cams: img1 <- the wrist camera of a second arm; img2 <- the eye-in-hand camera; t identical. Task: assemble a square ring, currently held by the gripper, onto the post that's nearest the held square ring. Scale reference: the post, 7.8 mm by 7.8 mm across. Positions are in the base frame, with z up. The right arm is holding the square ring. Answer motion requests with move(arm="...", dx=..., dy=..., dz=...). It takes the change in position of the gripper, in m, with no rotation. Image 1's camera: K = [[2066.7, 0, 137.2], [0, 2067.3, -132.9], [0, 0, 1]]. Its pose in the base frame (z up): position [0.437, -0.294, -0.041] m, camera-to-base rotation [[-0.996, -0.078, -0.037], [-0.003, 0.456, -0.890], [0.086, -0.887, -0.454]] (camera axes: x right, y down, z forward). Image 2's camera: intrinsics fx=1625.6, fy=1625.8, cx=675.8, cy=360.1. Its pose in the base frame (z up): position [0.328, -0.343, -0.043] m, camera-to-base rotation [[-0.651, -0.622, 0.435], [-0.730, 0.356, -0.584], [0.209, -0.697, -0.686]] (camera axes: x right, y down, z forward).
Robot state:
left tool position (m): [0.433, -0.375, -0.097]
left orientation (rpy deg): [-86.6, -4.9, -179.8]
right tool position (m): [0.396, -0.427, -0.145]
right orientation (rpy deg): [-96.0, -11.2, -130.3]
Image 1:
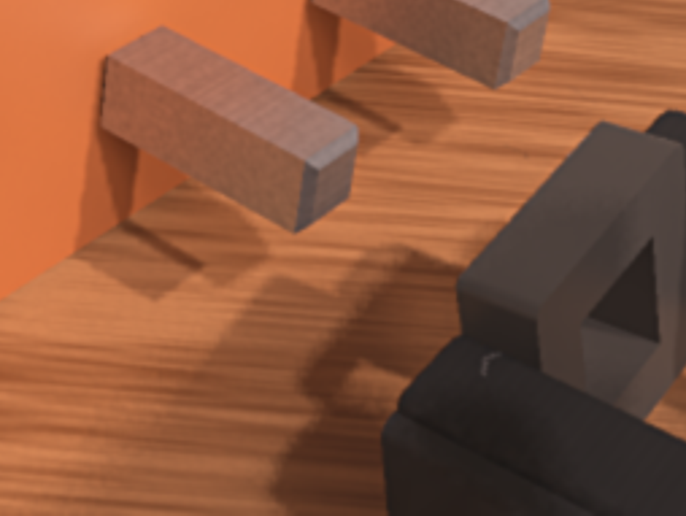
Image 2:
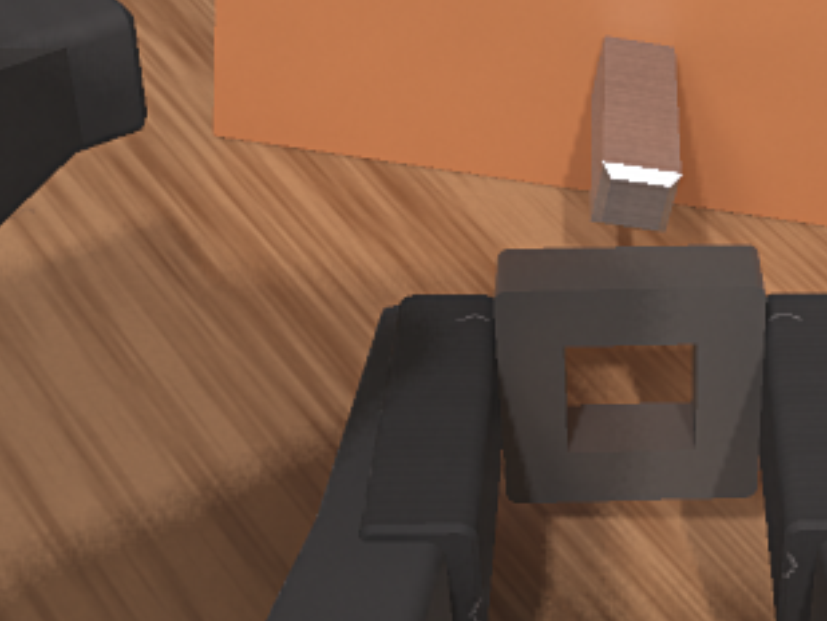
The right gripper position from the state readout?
[0.396, -0.427, -0.145]
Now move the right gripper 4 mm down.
move(arm="right", dx=0.000, dy=0.000, dz=-0.004)
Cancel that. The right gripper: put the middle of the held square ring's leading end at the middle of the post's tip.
move(arm="right", dx=0.016, dy=-0.014, dz=0.000)
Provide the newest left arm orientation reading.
[-86.6, -4.9, -179.8]
